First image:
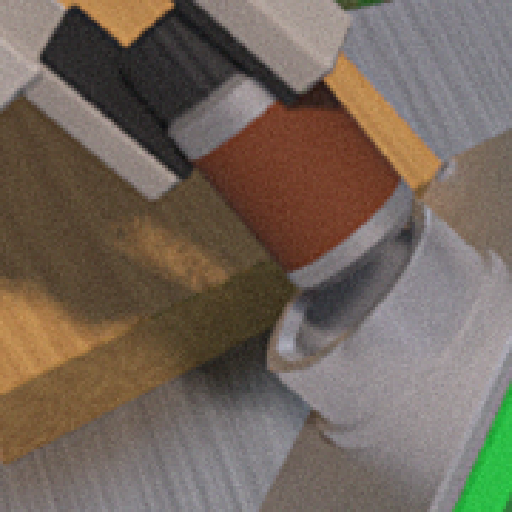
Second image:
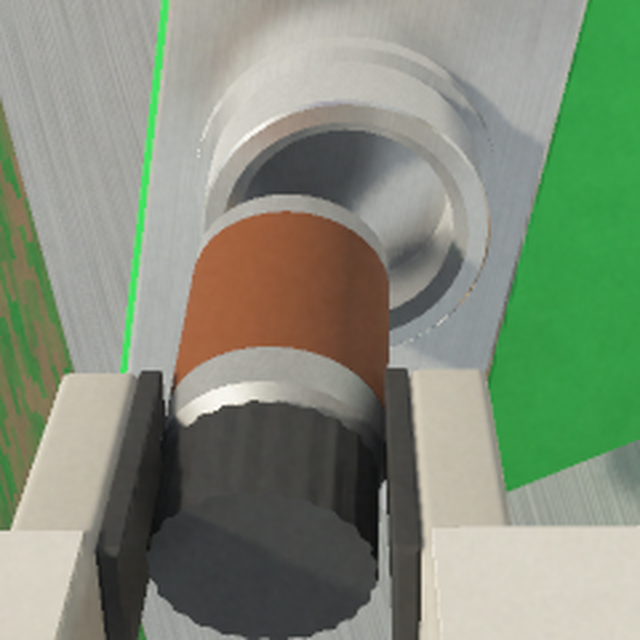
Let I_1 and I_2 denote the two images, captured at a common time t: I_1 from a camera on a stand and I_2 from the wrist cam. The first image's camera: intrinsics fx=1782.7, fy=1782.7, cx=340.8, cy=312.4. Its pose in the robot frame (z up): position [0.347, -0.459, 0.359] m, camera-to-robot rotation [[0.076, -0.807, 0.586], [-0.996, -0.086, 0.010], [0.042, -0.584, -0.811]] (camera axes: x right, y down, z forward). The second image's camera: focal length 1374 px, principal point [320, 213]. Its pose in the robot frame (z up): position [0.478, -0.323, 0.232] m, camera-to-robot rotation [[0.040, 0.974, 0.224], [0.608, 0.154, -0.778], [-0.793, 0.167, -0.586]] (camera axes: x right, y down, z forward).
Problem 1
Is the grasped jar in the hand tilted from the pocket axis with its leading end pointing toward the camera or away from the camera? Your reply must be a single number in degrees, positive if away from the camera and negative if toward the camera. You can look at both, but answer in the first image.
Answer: -6
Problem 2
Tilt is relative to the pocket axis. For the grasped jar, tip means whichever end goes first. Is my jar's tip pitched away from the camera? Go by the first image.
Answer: No.
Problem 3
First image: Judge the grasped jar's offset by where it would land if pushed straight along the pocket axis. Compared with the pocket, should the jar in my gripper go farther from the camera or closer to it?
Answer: It should go farther from the camera.
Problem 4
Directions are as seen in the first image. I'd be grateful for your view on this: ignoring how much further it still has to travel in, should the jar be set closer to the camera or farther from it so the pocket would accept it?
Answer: farther
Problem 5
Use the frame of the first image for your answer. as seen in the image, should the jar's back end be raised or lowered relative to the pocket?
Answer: it should be lowered.
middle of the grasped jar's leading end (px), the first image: [362, 247]
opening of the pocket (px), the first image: [345, 285]
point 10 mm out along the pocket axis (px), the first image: [301, 245]
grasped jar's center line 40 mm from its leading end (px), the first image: [202, 53]
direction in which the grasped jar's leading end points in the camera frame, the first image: [0.62, 0.74, 0.24]
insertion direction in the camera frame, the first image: [0.70, 0.63, 0.34]
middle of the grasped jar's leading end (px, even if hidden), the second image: [293, 262]
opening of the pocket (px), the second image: [345, 234]
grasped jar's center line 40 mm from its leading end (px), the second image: [268, 508]
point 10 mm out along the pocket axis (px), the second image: [345, 274]
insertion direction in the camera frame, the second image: [0.02, -0.47, 0.88]
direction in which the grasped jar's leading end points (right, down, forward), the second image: [0.05, -0.61, 0.79]
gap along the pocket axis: 3 mm
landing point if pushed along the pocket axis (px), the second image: [294, 249]
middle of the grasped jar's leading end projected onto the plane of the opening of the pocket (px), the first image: [375, 260]
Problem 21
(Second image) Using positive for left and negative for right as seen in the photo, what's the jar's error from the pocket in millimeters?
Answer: +6 mm
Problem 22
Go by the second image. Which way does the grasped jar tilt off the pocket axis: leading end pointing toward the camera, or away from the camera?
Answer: toward
